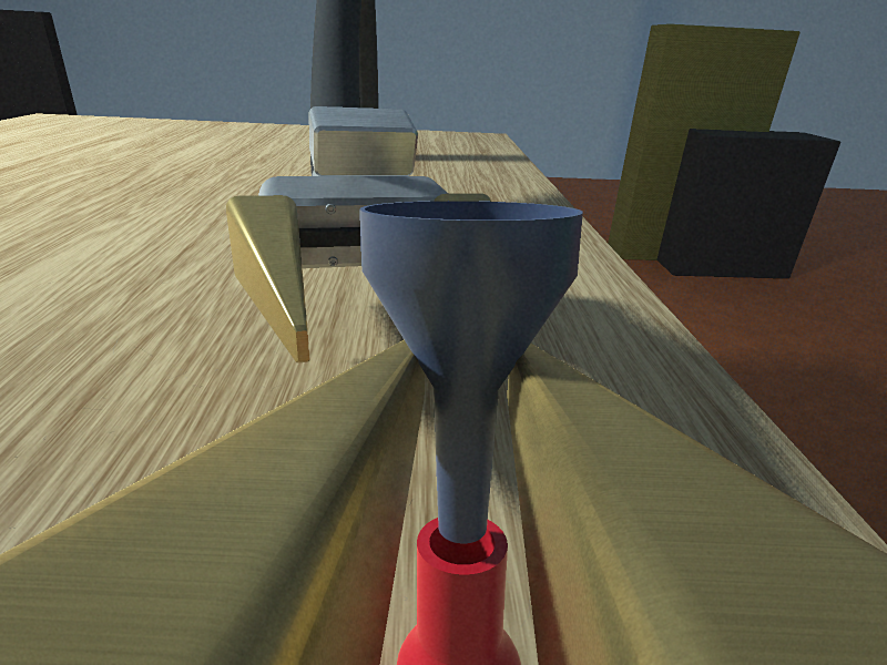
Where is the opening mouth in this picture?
[462, 541]
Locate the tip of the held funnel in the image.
[462, 527]
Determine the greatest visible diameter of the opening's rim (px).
65 px
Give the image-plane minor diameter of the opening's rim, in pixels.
44 px
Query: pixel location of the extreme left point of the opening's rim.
[429, 540]
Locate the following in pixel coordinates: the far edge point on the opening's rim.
[462, 520]
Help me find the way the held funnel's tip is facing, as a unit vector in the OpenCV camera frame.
[-0.01, 0.95, 0.30]
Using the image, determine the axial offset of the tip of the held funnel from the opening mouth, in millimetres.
3.7 mm
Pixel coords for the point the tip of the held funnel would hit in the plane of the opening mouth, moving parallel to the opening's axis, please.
[462, 542]
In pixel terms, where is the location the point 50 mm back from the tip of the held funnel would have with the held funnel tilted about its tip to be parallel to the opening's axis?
[468, 286]
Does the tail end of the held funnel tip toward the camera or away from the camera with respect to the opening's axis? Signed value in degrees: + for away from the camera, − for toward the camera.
0
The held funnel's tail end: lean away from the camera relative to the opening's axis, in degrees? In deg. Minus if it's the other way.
0
